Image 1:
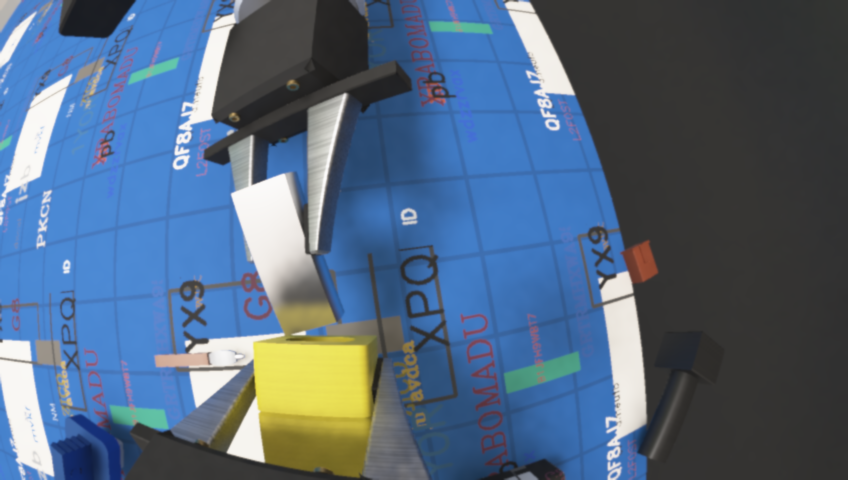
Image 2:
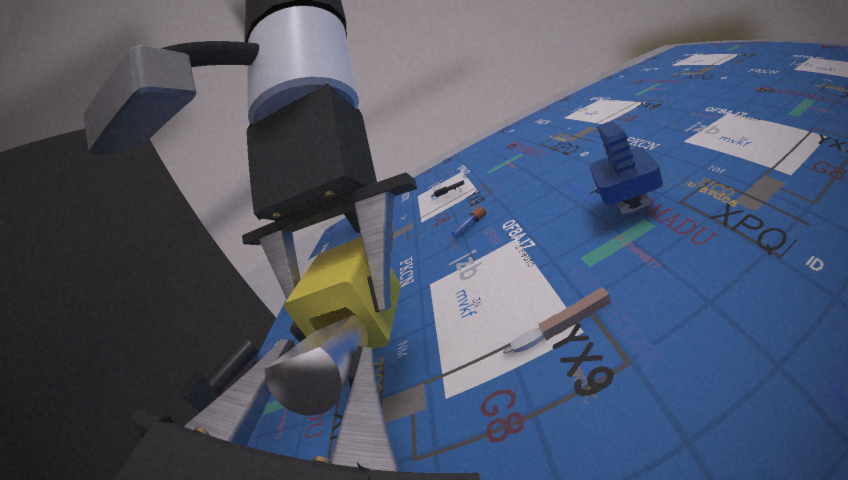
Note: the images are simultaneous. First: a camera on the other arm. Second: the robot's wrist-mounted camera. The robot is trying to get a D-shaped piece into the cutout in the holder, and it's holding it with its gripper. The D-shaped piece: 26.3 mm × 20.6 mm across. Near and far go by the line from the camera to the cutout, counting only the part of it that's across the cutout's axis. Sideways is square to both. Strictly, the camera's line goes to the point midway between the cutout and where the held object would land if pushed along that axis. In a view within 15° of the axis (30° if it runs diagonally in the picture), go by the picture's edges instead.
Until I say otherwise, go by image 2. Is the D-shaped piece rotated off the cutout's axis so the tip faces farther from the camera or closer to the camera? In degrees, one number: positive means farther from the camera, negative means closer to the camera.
27
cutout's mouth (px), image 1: [320, 339]
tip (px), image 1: [313, 321]
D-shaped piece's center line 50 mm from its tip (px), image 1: [268, 199]
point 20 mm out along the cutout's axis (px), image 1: [319, 288]
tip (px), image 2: [340, 337]
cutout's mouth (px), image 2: [335, 325]
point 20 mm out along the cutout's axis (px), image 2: [323, 353]
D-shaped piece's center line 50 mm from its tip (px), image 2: [307, 372]
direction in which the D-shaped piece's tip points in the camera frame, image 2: [-0.02, 0.04, 1.00]
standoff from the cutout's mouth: 7.0 mm
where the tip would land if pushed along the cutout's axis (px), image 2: [344, 328]
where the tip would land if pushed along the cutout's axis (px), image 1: [314, 338]
